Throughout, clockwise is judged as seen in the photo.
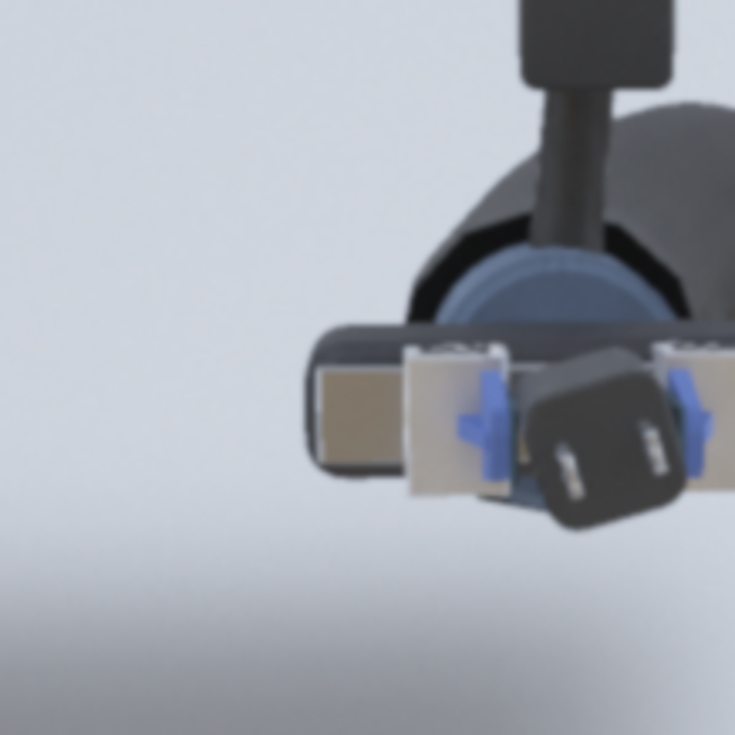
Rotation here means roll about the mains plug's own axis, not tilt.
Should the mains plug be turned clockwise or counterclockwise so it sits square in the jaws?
Clockwise
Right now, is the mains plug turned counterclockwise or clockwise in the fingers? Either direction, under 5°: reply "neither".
Counterclockwise
